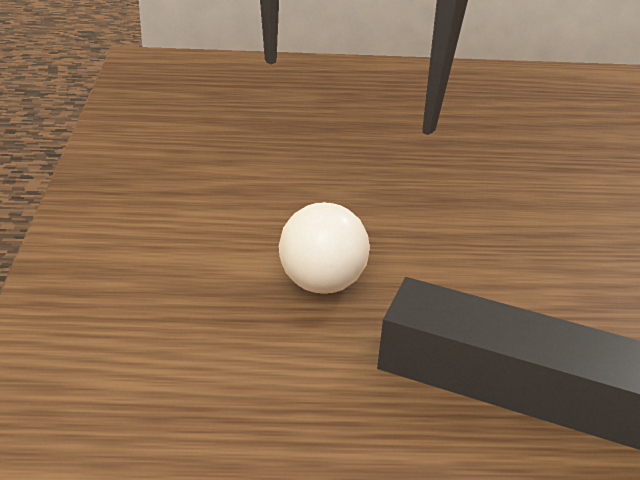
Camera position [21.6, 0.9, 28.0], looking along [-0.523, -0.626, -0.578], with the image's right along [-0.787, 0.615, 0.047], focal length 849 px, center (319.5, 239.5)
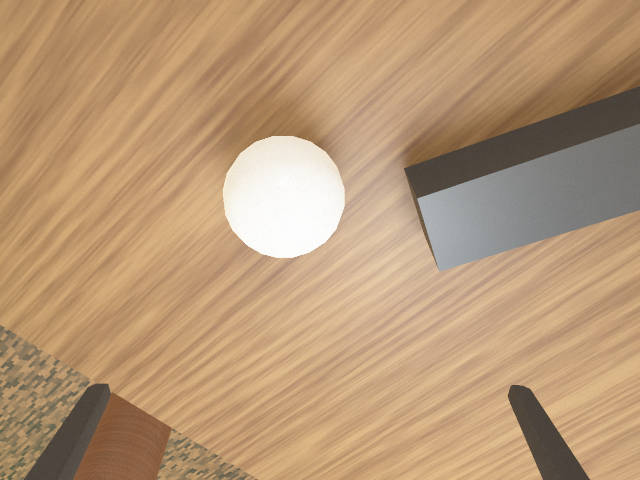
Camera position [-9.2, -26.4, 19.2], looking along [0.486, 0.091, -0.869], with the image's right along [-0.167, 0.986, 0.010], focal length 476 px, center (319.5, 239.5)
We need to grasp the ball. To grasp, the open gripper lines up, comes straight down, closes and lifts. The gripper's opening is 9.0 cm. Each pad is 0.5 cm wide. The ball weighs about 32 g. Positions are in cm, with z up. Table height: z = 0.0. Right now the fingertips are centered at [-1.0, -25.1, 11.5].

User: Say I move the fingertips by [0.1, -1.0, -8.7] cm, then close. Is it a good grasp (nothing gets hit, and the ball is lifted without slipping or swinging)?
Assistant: Yes

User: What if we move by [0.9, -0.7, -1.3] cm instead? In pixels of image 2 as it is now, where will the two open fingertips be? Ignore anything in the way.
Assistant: [104, 370] and [454, 372]
